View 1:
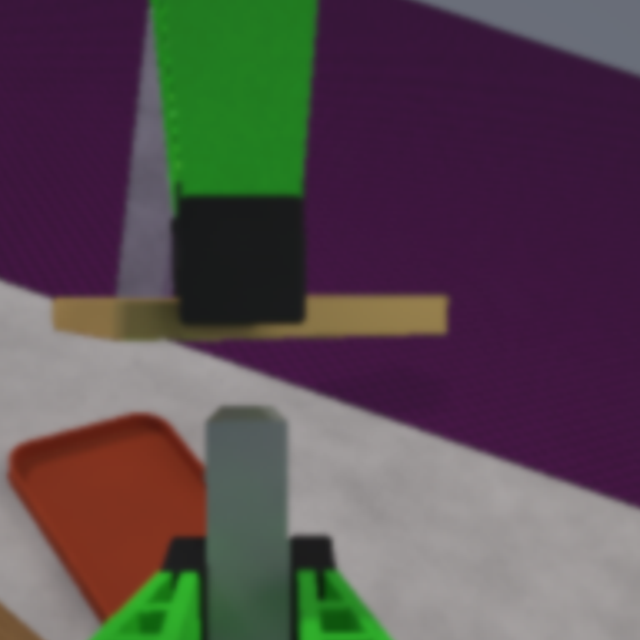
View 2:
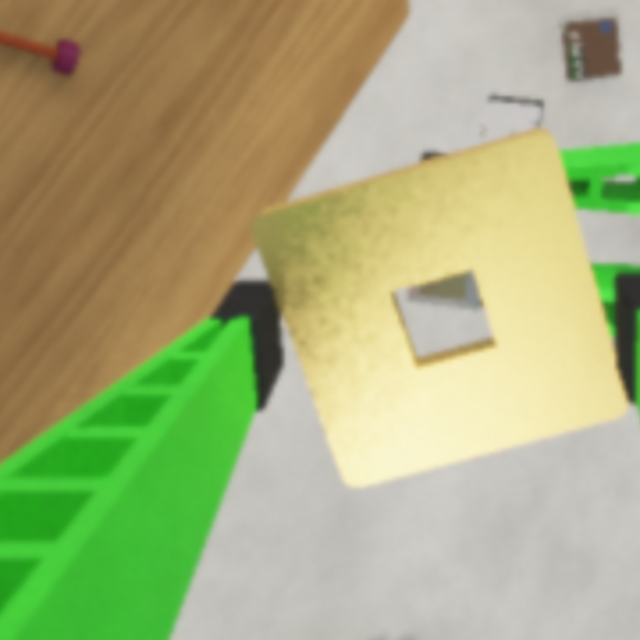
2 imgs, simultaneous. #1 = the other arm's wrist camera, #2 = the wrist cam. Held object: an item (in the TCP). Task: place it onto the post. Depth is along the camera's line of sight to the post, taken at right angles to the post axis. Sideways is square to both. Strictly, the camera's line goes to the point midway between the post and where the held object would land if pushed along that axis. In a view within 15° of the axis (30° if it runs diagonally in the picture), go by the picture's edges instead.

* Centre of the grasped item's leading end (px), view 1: [234, 331]
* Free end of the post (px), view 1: [247, 405]
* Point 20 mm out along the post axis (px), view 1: [245, 254]
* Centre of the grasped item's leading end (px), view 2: [444, 308]
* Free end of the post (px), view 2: [443, 276]
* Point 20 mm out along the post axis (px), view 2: [422, 322]
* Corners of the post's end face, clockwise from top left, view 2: [422, 250], [469, 256], [464, 301], [418, 295]
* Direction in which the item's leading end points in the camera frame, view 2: [0.01, -0.32, 0.95]
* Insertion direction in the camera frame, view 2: [0.12, -0.31, 0.94]
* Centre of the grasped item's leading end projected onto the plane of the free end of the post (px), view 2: [454, 286]
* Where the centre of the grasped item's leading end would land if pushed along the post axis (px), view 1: [236, 405]
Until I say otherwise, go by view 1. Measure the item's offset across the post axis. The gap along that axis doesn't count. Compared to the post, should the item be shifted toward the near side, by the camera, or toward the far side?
Toward the far side, 1.6 mm.
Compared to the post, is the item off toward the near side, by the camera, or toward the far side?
Toward the near side, 1.6 mm.
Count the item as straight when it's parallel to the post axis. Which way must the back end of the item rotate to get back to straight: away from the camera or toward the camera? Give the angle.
Away from the camera, 7°
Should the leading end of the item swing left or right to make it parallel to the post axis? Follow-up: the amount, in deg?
0°
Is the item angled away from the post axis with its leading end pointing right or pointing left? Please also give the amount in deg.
0°
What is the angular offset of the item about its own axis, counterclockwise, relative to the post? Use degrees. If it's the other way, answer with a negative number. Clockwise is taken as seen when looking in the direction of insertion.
22
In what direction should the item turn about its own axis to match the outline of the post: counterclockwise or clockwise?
Clockwise
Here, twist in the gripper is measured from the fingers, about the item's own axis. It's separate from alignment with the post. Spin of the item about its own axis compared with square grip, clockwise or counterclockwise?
Counterclockwise
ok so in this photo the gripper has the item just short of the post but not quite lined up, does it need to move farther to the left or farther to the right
farther to the right
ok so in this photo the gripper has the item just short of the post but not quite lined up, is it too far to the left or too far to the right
too far to the left
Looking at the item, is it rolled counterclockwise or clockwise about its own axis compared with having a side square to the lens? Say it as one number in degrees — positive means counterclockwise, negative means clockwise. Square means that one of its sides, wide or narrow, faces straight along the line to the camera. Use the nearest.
19
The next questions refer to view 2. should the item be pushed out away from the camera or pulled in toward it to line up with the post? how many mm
pulled in toward the camera, 0.9 mm
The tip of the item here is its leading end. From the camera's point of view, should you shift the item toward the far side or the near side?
The near side
